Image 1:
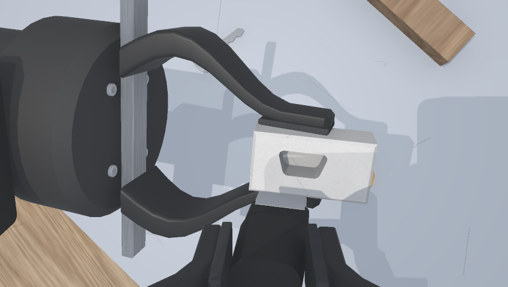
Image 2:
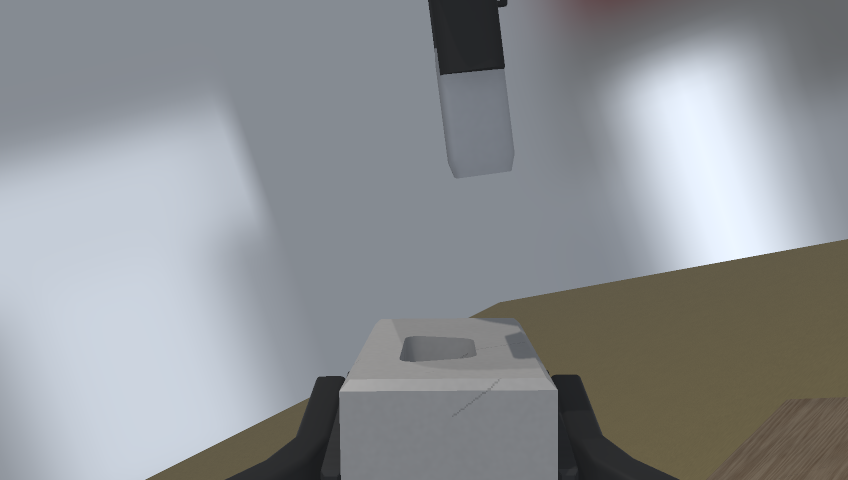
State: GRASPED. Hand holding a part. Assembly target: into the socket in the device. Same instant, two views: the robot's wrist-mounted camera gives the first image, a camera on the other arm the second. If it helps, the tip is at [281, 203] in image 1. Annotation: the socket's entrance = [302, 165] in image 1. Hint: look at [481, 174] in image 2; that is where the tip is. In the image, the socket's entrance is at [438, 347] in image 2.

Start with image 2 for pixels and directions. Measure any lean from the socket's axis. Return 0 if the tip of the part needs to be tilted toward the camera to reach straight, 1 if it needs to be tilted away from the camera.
0
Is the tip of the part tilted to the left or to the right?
The tip is tilted to the right.
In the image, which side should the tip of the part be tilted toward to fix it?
Left
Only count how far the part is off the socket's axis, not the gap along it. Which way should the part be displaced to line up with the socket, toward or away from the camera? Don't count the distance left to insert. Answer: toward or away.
away
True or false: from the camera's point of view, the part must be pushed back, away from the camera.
True
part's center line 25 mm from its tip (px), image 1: [275, 232]
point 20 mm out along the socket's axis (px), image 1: [301, 187]
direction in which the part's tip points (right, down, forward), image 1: [0.13, -0.19, 0.97]
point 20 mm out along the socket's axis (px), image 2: [436, 189]
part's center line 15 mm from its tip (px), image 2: [465, 46]
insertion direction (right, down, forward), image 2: [0.01, 1.00, 0.06]
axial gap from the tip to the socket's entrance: 22 mm
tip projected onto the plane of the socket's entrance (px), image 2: [483, 356]
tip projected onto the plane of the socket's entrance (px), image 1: [284, 177]
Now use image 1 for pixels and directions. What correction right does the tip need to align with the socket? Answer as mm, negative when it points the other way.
6
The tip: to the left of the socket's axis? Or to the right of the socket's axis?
left
